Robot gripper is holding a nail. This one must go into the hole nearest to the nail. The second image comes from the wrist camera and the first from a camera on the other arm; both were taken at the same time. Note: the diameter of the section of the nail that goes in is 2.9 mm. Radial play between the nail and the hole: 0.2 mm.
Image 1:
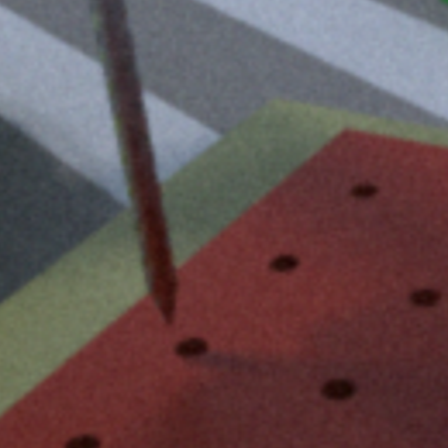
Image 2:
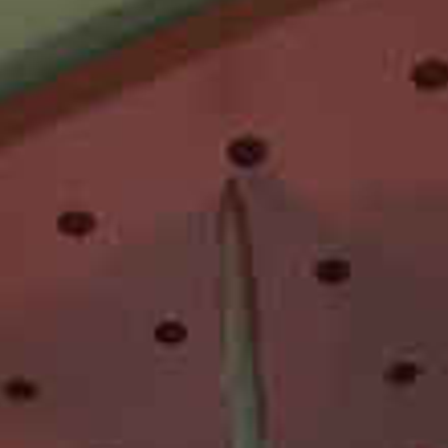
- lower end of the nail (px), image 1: (170, 325)
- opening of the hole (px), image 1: (191, 347)
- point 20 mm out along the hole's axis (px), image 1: (156, 162)
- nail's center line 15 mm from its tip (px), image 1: (143, 185)
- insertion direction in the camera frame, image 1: [0.08, 0.80, 0.60]
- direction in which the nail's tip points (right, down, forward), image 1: [0.08, 0.80, 0.60]
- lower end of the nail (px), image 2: (229, 178)
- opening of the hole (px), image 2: (247, 151)
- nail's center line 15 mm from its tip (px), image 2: (238, 315)
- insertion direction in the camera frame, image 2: [0.00, -0.75, 0.66]
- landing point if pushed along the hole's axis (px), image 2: (228, 151)
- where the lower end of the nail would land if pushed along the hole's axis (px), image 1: (175, 353)
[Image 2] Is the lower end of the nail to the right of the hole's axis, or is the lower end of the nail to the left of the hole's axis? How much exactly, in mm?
1.6 mm left
